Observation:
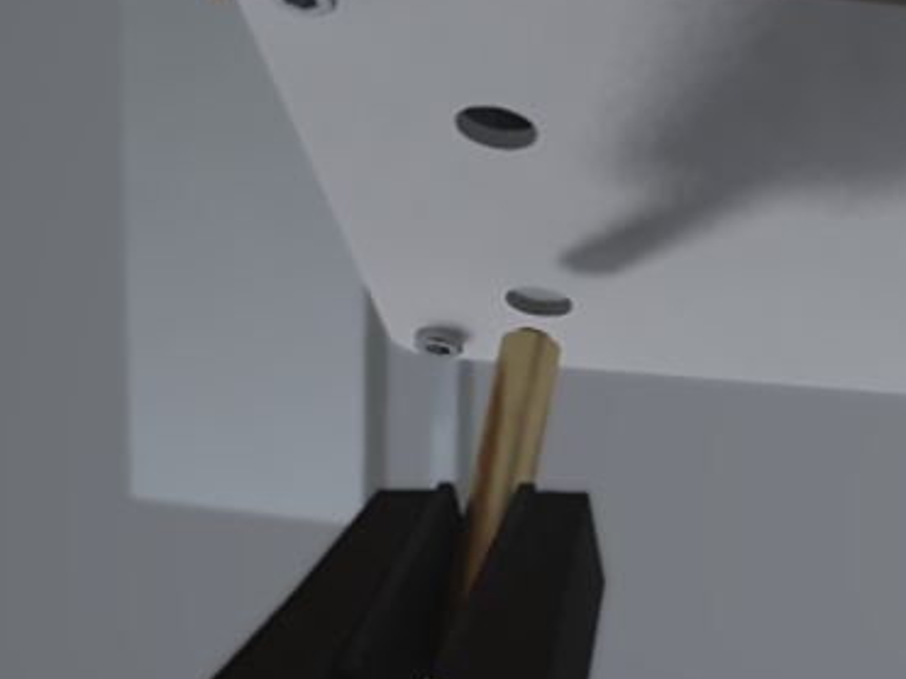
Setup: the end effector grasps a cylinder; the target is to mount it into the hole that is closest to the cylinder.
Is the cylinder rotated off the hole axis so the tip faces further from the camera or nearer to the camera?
further

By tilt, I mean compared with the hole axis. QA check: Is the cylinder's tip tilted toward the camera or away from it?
The tip is tilted 6° away from the camera.

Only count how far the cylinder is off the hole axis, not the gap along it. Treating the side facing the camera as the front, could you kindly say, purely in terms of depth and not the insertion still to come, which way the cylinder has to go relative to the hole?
Toward the back

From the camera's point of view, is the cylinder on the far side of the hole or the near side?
The near side

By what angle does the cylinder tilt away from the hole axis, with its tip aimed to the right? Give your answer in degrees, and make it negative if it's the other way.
4

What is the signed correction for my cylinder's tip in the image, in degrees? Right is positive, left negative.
-4°

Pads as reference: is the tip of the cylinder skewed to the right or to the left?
right

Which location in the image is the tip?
(532, 338)

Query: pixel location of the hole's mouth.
(539, 302)

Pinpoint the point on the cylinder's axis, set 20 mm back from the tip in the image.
(496, 513)

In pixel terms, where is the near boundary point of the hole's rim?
(541, 287)

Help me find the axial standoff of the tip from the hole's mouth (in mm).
6 mm

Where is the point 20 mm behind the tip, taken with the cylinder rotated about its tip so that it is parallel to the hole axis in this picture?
(510, 523)

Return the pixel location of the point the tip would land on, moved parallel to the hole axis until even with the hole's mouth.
(539, 286)
